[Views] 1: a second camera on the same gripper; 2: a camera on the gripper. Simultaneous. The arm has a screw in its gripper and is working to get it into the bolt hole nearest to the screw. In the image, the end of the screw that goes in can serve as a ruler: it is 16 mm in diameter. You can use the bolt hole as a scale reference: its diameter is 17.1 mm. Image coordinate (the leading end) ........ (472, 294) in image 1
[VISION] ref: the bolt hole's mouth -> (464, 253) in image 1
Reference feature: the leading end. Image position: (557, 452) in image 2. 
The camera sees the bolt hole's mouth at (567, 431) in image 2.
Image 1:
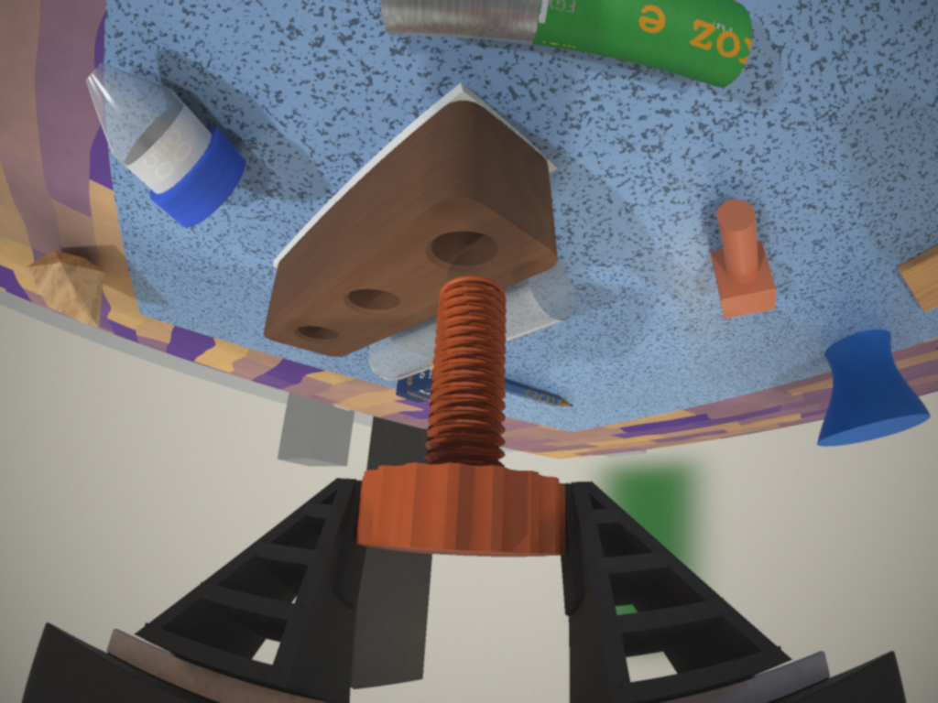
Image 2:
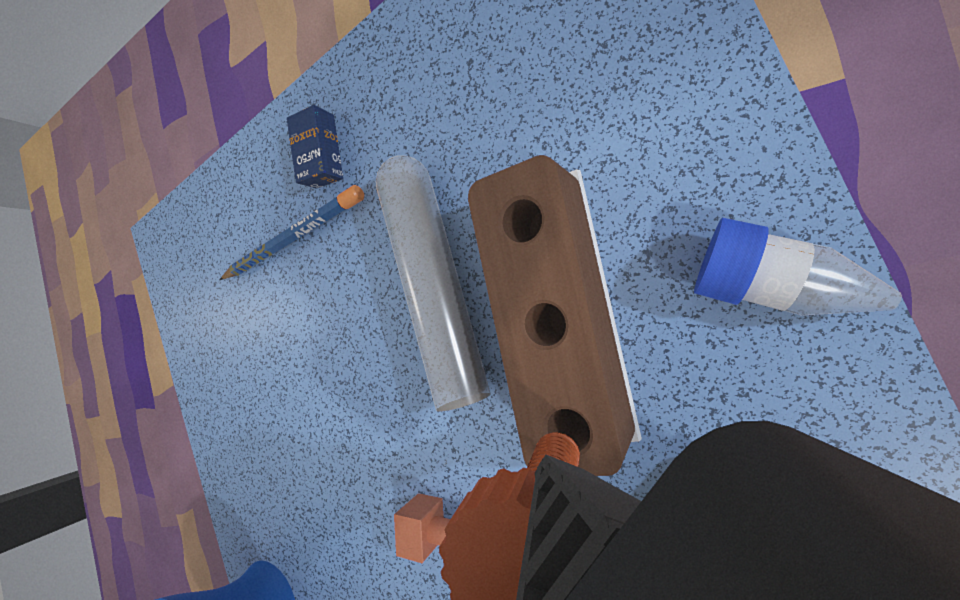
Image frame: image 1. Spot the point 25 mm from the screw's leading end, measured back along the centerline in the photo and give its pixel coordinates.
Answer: (468, 392)
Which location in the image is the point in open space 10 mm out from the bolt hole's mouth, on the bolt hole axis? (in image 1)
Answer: (463, 288)
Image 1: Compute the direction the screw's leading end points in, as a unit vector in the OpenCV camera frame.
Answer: [0.04, -0.88, 0.48]
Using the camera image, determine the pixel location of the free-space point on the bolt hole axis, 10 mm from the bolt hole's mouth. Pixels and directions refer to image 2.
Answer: (559, 441)
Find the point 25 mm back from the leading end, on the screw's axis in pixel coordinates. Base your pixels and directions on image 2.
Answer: (544, 493)
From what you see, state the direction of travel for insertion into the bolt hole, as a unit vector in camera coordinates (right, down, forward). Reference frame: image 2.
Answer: [0.47, -0.06, 0.88]
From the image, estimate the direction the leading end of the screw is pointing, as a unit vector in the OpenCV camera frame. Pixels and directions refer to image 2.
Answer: [0.33, -0.13, 0.94]
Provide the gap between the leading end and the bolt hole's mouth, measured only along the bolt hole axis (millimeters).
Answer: 12.6
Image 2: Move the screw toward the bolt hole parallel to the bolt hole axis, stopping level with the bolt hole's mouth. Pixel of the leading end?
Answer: (568, 439)
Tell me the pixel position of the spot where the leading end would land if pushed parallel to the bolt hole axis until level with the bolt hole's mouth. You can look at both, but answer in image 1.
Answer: (473, 249)
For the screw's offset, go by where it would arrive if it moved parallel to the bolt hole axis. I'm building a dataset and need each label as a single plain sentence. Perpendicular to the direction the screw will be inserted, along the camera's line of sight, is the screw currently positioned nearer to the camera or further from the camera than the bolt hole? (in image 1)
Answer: It is positioned nearer to the camera.
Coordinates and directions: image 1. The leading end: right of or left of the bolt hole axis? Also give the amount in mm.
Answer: 2.3 mm right
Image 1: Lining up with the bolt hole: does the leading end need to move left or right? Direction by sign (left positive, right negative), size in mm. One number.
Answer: 2.3
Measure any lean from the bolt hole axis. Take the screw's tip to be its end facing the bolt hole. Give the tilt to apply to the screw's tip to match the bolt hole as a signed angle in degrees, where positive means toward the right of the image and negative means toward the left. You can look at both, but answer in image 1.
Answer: -1.5°
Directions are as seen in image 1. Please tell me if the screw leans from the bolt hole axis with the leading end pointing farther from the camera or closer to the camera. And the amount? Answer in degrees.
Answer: 9.6° farther
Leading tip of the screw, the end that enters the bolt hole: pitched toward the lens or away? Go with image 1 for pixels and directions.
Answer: Away
